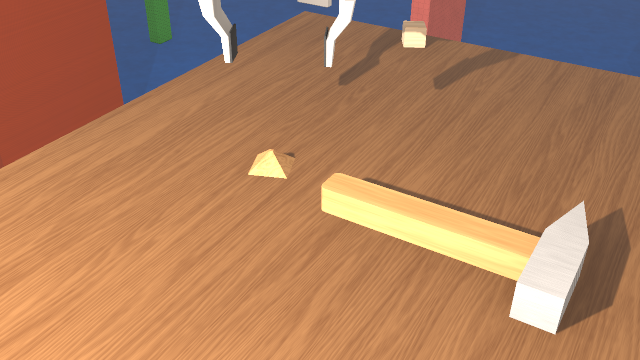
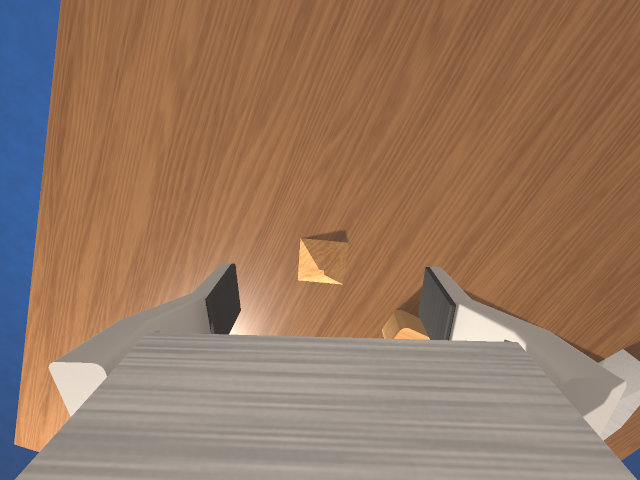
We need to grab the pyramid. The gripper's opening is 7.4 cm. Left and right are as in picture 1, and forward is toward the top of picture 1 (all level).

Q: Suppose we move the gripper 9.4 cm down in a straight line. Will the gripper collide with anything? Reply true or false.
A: true
